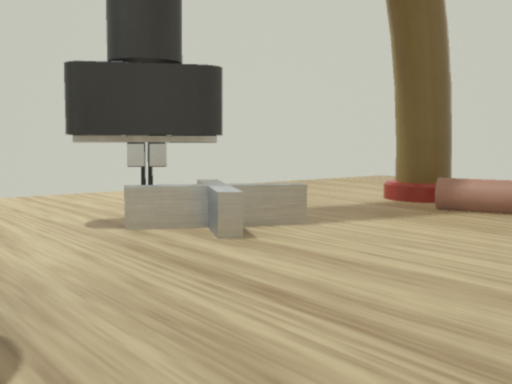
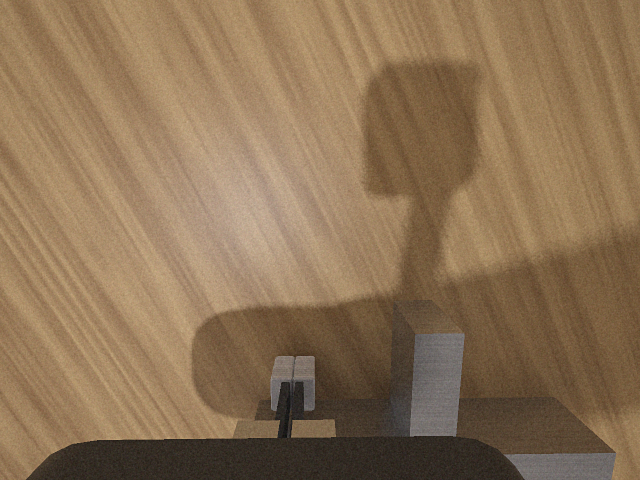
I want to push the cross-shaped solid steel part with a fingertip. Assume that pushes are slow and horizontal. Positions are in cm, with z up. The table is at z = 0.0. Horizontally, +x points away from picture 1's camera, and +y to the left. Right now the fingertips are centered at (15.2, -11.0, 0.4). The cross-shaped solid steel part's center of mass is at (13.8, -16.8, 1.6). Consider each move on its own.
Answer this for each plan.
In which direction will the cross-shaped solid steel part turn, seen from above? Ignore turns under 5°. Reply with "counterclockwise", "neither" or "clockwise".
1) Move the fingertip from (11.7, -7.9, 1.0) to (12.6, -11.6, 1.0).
neither
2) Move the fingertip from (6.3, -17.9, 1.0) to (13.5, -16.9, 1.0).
neither
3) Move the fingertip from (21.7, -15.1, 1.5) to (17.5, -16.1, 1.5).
neither
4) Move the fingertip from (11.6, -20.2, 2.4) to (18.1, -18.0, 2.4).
counterclockwise
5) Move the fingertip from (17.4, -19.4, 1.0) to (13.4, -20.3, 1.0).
clockwise
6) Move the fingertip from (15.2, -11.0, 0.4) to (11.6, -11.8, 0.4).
counterclockwise
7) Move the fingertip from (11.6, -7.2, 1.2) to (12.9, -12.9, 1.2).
neither
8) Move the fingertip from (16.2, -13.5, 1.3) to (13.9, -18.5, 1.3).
clockwise
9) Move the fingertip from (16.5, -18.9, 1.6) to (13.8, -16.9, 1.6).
neither
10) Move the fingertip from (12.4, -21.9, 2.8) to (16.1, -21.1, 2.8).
counterclockwise
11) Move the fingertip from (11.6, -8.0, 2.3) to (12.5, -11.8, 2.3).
neither
